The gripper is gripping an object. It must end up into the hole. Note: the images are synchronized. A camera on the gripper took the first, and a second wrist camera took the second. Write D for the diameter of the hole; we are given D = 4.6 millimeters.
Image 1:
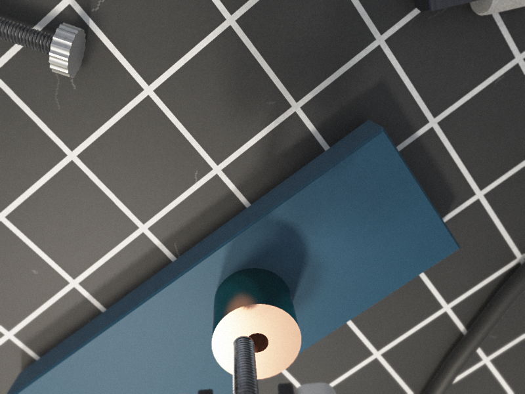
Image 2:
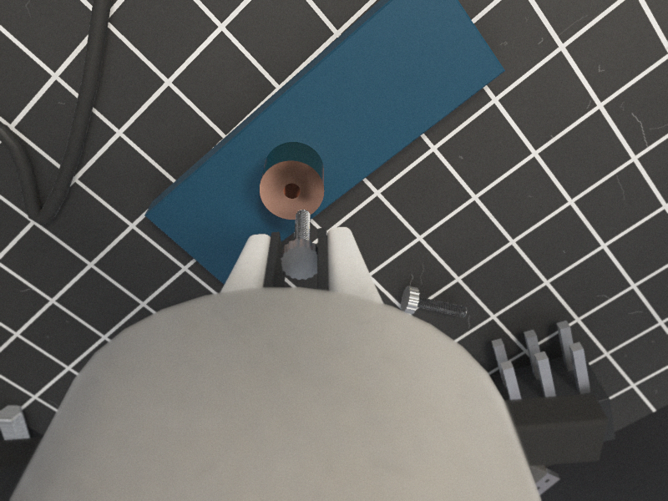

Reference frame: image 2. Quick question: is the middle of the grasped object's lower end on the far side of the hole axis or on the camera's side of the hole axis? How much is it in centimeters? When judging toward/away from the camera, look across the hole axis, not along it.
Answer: Far side, 0.39 cm
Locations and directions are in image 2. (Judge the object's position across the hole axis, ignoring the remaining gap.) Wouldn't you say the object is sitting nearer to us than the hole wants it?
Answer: No
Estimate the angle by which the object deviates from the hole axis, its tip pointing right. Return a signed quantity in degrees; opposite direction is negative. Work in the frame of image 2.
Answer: 0
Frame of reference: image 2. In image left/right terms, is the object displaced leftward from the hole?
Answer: No
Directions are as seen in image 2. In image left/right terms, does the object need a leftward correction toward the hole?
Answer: Yes
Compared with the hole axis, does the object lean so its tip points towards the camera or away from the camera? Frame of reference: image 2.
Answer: Towards
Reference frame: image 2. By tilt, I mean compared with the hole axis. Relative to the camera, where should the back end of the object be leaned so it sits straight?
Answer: Toward the camera
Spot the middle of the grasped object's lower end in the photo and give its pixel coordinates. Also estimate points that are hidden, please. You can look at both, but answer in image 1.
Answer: (243, 344)
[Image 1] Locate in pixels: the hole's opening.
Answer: (256, 342)
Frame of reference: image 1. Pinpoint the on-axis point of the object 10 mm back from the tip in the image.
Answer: (245, 382)
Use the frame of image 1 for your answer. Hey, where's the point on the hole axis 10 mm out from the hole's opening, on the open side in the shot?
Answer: (260, 379)
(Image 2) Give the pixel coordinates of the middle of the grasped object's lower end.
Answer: (303, 215)
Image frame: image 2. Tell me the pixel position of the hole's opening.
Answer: (291, 191)
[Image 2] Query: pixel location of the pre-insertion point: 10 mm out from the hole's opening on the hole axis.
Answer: (290, 207)
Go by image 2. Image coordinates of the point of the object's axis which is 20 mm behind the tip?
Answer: (301, 257)
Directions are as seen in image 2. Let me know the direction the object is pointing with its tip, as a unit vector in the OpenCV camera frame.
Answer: [-0.02, -0.55, 0.83]
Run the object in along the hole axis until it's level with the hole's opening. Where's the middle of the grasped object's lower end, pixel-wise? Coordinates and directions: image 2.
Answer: (303, 205)
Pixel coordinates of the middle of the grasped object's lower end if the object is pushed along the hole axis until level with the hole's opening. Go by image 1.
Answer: (242, 324)
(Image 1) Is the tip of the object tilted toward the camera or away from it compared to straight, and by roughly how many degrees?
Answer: Away from the camera, 3°
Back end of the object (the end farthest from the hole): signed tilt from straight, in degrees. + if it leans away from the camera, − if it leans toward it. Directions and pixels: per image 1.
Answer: -3°
